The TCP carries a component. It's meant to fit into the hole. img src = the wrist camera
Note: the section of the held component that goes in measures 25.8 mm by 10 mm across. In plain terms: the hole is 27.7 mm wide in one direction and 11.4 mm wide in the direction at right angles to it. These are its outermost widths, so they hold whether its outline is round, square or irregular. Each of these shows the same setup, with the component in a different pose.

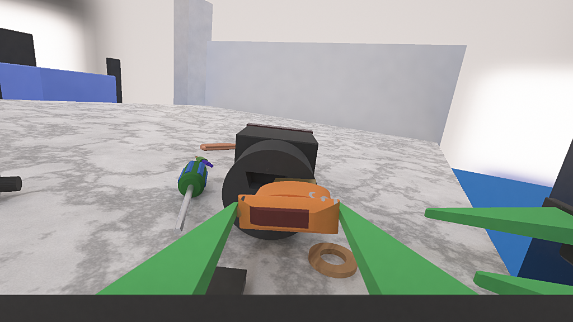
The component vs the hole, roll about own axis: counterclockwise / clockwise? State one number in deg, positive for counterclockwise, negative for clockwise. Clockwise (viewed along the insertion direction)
6.5
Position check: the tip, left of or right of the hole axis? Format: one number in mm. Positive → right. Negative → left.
19.5
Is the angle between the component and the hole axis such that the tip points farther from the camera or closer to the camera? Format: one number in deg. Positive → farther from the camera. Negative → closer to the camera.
0.1
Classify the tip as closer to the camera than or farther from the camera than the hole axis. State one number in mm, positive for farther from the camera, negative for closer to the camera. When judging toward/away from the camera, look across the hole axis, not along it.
0.4
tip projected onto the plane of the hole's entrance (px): (295, 184)

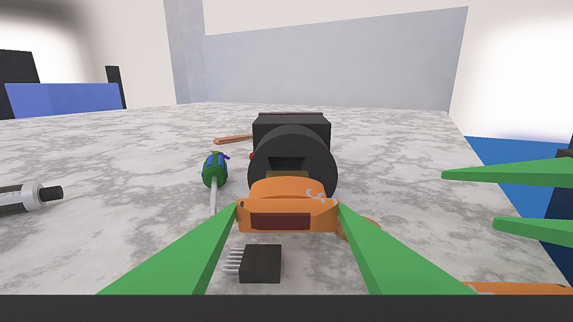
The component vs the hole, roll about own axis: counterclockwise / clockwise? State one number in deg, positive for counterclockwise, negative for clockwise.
-0.2
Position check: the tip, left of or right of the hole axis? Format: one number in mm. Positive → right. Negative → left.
0.0
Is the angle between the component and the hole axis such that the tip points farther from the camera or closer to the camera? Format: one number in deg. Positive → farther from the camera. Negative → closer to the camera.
-5.3
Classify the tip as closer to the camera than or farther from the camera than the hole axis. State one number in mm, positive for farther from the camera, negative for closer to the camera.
3.7
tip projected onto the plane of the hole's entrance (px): (287, 169)

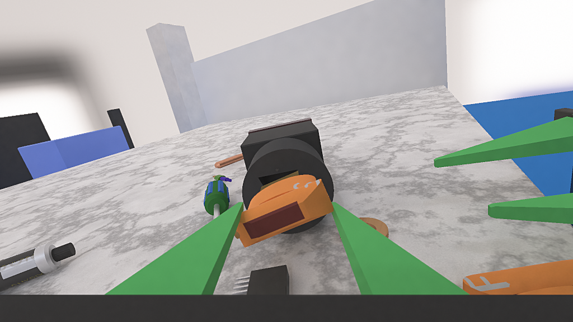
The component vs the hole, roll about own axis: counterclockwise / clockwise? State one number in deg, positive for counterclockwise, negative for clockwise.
12.6
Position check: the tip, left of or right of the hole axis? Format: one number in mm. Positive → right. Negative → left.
2.2
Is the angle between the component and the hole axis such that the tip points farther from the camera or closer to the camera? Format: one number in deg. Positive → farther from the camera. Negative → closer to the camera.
1.7
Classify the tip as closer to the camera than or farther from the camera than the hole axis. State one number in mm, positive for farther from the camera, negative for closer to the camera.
-1.1
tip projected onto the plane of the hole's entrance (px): (282, 179)

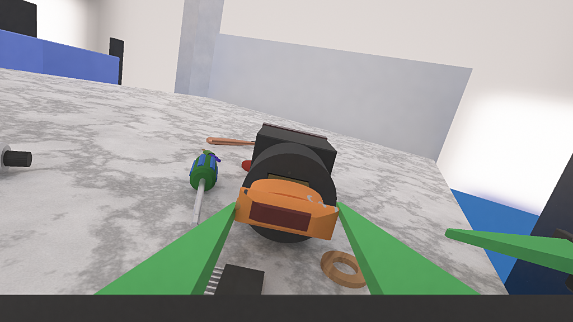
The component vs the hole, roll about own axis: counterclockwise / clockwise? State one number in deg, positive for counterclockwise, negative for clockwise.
0.0
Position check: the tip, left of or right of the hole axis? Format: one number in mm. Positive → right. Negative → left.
0.3
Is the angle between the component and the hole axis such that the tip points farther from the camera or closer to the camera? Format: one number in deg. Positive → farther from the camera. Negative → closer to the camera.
0.0
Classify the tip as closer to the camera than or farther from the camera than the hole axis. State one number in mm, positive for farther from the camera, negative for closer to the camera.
-0.4
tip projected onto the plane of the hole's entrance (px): (286, 184)

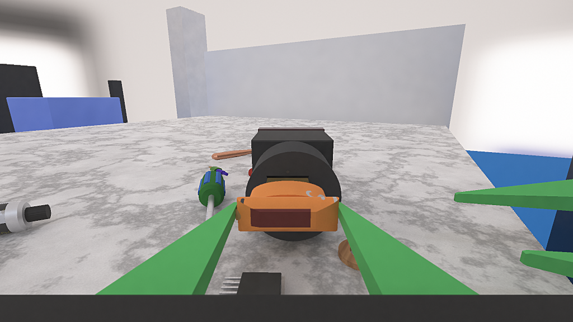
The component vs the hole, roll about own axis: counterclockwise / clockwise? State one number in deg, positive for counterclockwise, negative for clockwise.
0.0
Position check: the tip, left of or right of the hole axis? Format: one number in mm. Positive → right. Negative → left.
0.0
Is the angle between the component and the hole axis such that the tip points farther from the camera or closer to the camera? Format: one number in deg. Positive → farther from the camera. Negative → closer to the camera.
0.0
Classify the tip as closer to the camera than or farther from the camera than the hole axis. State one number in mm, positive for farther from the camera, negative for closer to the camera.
0.0
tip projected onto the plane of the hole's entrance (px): (287, 184)

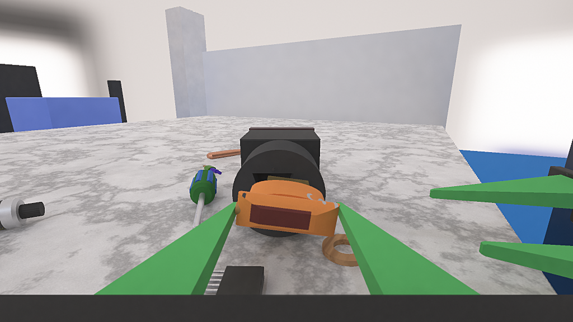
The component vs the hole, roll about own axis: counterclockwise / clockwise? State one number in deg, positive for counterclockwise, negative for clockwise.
-7.6
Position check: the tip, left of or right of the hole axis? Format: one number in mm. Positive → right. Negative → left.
9.4
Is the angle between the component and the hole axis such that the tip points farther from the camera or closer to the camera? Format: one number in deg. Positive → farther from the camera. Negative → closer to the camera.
0.0
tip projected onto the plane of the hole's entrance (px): (287, 181)

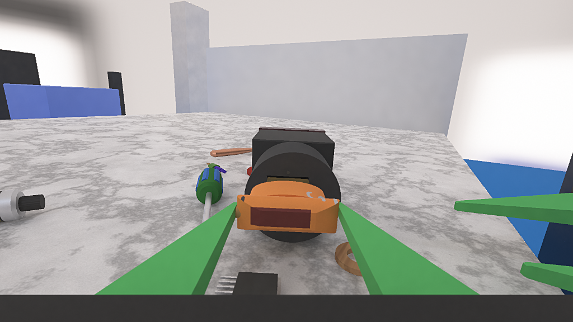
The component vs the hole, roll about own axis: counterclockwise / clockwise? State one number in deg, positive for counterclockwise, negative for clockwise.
0.0
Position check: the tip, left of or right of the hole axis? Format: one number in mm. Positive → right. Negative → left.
0.0
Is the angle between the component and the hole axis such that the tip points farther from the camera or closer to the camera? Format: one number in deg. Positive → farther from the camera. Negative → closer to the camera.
0.1
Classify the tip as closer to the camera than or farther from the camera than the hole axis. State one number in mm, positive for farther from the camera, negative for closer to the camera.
0.0
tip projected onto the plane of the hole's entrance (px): (287, 184)

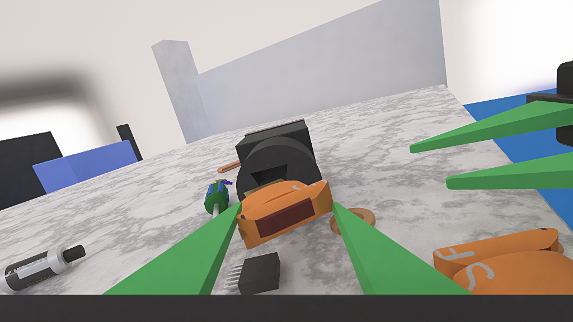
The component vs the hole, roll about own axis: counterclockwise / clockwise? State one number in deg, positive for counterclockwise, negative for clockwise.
1.0
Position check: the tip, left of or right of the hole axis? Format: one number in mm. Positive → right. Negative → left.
-1.8
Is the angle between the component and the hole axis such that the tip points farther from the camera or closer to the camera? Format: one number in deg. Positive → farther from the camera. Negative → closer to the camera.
11.5
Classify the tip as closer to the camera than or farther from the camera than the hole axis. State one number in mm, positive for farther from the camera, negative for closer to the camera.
3.9
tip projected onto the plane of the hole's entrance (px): (267, 180)
